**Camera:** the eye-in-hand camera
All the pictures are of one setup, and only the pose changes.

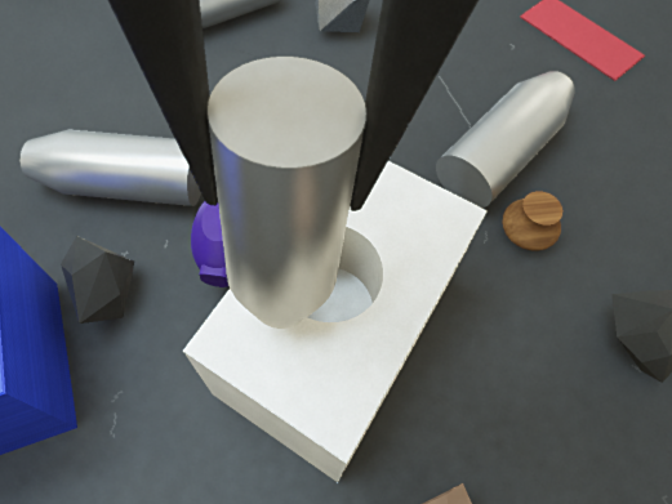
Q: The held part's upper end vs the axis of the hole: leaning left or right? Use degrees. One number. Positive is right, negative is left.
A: 3

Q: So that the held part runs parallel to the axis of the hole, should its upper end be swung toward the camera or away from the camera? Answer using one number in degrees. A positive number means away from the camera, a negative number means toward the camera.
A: -7

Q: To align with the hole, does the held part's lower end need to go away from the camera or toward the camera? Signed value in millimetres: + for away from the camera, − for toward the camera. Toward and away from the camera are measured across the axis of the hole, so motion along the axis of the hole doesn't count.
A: 15

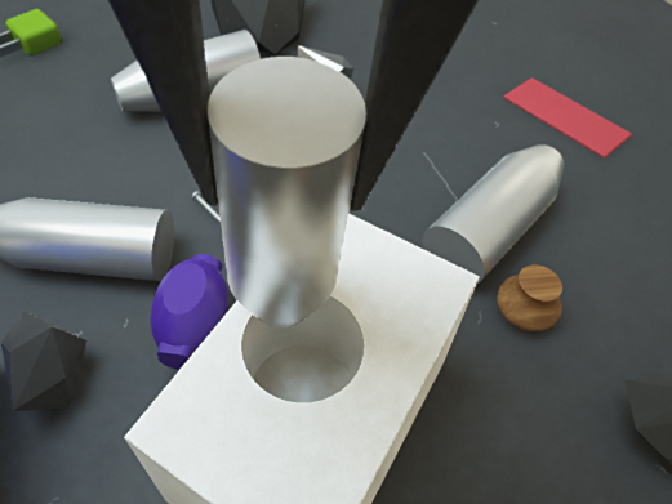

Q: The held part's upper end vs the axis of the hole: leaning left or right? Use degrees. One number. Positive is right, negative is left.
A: 2

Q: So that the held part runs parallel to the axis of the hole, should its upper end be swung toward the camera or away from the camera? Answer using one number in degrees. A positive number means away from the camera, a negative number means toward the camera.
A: 4

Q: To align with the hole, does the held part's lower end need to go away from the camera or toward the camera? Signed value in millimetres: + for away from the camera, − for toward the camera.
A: -14

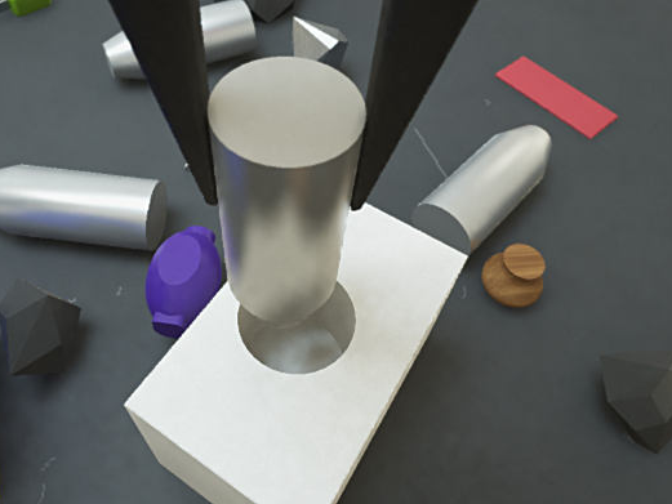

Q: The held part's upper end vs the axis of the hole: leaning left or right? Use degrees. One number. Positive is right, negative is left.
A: 0

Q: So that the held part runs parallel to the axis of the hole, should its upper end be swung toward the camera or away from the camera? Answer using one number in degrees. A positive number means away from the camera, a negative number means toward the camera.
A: 0

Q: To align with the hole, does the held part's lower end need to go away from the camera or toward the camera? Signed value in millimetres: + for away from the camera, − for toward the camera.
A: -5

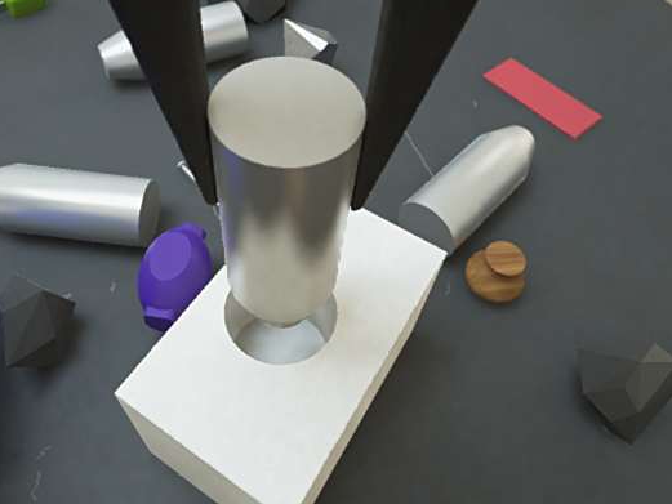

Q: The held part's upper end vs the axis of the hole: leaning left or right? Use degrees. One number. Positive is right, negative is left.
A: 0

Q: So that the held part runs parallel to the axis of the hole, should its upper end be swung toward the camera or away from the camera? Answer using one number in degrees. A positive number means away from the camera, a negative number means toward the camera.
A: 0

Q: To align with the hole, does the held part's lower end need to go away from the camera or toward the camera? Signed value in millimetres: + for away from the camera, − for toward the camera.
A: 0

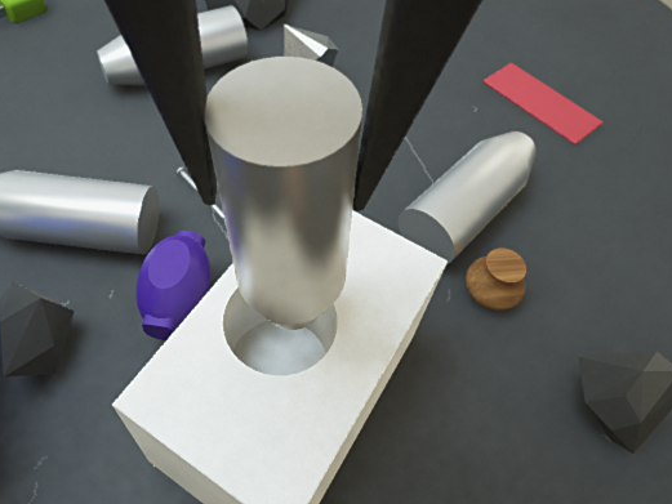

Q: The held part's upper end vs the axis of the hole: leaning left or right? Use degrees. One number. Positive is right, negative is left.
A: -3

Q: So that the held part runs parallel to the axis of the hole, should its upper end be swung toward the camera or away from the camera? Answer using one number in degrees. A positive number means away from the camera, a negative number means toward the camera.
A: 0

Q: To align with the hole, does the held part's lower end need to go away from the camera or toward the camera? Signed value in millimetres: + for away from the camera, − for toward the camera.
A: -3
